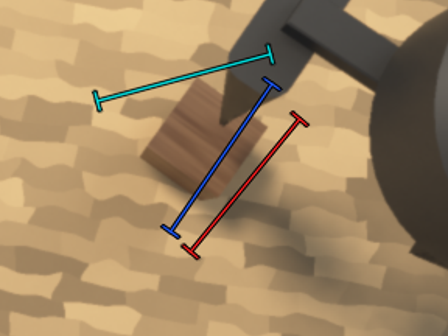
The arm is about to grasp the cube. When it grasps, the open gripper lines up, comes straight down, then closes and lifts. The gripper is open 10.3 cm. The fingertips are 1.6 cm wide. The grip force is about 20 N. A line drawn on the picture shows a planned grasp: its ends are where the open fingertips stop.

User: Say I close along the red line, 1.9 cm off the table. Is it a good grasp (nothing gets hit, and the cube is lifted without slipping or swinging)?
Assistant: No.
